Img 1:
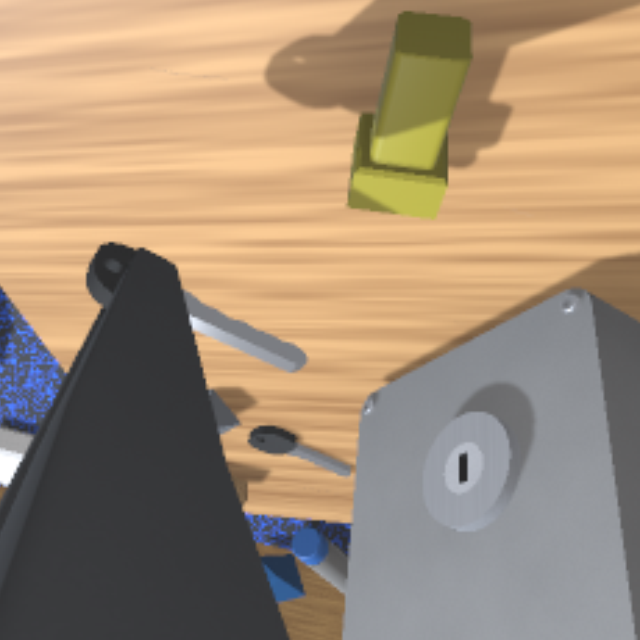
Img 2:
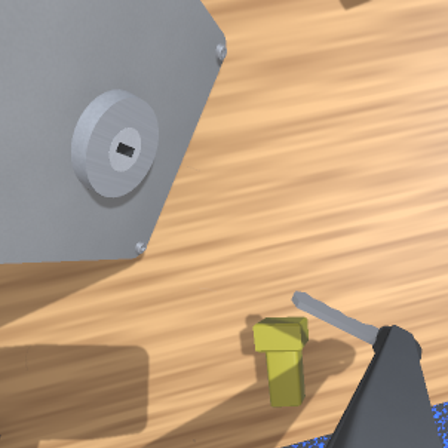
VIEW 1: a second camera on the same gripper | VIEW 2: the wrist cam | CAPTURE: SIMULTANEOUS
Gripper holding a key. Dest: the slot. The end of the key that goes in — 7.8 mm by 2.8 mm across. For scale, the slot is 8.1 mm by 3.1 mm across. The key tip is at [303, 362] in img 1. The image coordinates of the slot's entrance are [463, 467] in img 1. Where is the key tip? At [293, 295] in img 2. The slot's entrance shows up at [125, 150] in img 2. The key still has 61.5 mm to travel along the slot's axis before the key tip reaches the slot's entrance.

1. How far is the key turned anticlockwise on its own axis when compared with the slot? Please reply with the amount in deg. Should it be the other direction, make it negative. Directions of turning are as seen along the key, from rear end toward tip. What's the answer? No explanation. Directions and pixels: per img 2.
22
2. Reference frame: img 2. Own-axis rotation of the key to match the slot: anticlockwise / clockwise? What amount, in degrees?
Clockwise, 22°
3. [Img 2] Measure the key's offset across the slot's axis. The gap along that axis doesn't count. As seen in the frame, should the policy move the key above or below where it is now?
Above
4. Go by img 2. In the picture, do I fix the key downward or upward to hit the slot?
Fix it upward in the picture.
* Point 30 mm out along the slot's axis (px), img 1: [371, 427]
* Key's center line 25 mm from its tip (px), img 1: [202, 315]
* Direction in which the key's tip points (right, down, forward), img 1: [0.86, 0.40, 0.31]
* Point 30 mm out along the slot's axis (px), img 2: [224, 203]
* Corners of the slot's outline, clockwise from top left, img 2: [119, 141], [135, 148], [131, 157], [115, 151]
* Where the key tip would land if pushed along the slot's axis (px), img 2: [101, 198]
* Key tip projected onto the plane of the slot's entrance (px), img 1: [513, 458]
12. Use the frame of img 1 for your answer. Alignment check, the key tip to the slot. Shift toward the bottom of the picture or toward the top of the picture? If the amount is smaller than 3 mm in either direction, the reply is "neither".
Down
